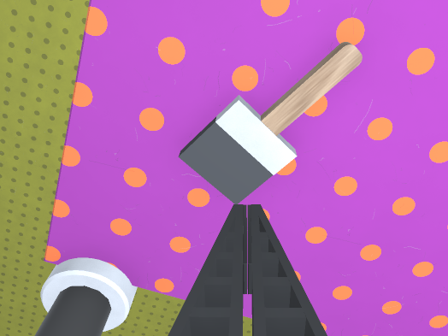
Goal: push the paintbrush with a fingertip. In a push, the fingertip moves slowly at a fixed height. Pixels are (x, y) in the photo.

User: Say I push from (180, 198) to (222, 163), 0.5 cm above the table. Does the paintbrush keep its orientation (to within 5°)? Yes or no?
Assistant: Yes
